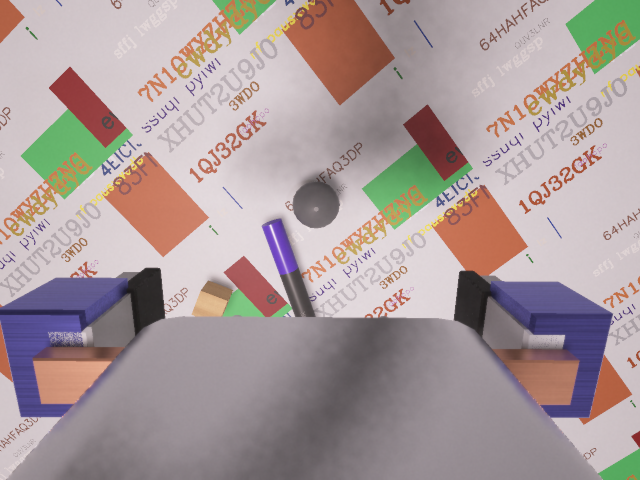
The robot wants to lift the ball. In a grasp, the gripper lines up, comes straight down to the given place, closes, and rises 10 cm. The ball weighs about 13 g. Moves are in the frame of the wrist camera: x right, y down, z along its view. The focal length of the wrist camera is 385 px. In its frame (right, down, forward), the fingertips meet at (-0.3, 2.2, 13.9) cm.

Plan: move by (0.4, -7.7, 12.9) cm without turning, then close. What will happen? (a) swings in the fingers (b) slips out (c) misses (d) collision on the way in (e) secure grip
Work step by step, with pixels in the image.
Open fingertips: (244, 159) and (395, 161)
Their height above the table: 2.1 cm
Way in: clear.
Between the pads: nothing. They close 0.4 cm to the side of it.
Answer: c

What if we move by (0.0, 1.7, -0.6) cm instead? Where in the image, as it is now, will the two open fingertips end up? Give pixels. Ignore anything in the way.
(157, 352) and (461, 354)

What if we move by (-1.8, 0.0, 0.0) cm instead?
(114, 300) and (406, 302)
